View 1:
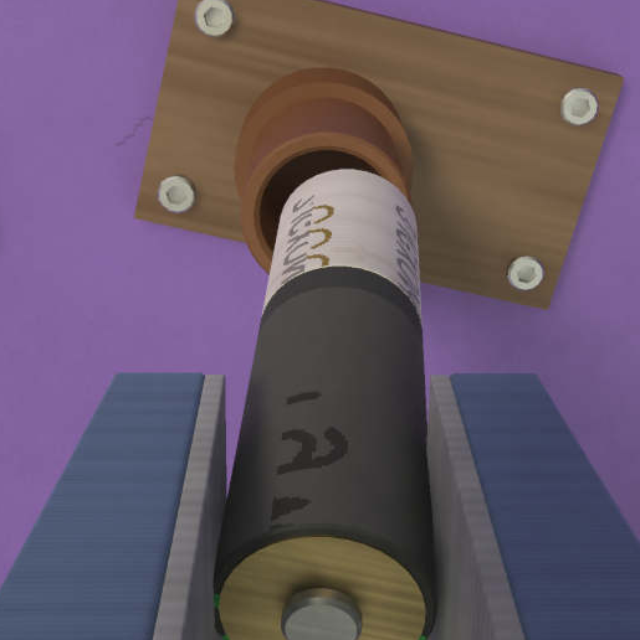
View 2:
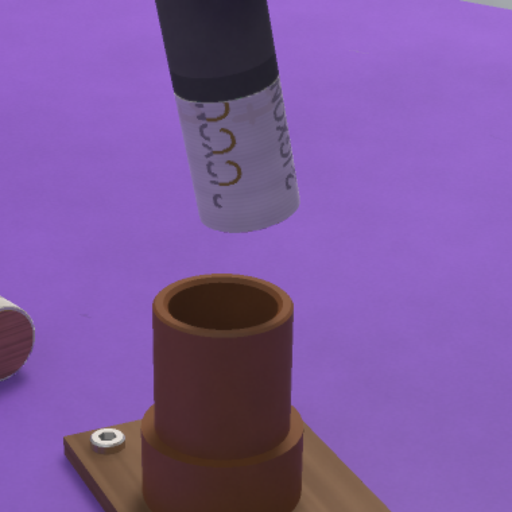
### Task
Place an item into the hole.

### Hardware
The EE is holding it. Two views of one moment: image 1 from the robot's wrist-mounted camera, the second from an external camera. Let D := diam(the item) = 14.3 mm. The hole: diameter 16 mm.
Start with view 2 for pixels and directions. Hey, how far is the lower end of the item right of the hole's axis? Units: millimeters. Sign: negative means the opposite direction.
3.7
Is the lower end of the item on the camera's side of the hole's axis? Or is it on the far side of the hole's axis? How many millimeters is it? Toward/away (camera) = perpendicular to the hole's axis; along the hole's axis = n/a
0.5 mm to the far side
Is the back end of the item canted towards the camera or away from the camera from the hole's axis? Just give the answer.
Towards
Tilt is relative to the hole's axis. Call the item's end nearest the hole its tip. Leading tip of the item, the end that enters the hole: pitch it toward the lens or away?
Toward the lens
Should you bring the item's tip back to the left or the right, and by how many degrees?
The left, 10°
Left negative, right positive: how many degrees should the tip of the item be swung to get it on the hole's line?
-10°
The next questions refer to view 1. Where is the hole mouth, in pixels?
(327, 216)
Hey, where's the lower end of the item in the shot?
(348, 229)
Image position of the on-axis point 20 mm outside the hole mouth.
(331, 278)
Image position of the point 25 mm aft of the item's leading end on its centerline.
(338, 373)
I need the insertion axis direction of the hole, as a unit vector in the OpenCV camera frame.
[-0.04, -0.30, 0.95]
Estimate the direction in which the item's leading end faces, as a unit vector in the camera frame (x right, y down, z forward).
[0.03, -0.46, 0.89]
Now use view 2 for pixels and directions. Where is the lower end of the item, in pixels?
(250, 210)
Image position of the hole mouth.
(223, 302)
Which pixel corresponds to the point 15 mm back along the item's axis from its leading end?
(231, 111)
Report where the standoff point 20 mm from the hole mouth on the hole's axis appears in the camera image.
(223, 172)
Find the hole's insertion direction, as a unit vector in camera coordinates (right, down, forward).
[-0.04, 0.87, 0.50]
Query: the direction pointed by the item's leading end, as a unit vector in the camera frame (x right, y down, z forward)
[0.13, 0.83, 0.55]
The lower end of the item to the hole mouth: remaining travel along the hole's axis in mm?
14.2 mm
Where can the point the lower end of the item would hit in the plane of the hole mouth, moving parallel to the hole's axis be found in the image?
(248, 301)
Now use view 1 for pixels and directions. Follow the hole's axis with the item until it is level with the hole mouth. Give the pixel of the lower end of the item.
(343, 190)
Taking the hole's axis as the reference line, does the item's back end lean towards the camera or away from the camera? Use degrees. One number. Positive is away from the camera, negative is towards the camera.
10
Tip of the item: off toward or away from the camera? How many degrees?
Toward, 10°
